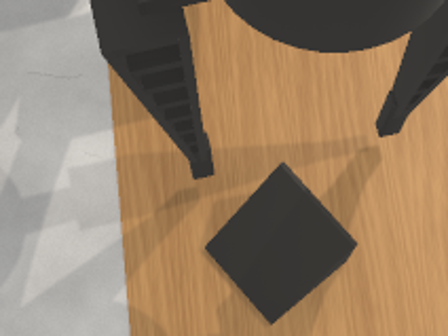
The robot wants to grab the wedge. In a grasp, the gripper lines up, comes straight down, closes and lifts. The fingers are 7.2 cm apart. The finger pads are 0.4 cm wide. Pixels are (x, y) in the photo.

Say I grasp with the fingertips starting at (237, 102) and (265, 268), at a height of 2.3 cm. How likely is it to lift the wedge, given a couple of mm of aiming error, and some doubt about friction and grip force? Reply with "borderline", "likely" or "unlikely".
unlikely
